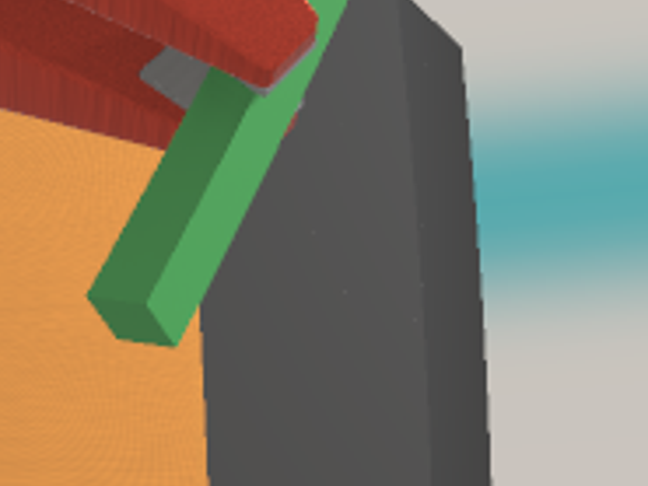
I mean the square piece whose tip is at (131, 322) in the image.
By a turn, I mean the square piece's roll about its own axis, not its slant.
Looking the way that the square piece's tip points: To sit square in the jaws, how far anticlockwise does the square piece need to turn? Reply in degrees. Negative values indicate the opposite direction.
30
